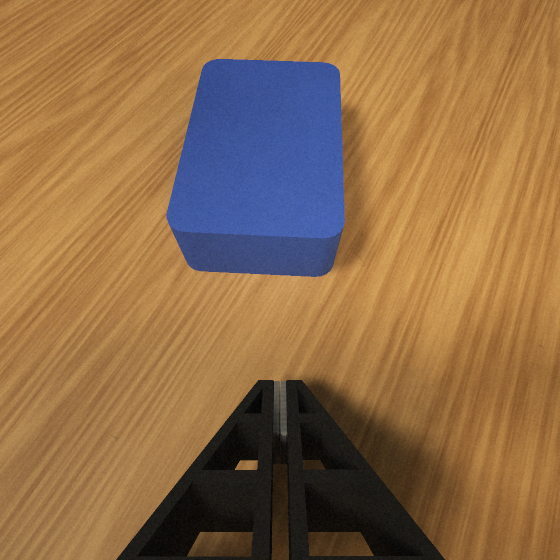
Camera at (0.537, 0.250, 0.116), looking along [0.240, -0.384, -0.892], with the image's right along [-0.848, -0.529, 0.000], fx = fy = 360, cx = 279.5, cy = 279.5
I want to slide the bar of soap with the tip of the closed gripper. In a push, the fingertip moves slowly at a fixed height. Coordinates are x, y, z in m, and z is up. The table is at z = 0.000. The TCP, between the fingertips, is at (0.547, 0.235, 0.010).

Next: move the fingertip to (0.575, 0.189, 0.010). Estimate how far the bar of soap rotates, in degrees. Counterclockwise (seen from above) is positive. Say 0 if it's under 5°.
0

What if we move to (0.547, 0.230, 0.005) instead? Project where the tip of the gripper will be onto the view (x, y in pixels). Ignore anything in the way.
(287, 384)

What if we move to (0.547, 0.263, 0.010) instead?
(221, 491)

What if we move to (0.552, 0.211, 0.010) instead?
(305, 316)

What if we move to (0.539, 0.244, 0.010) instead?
(286, 438)

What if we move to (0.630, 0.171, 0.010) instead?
(189, 145)
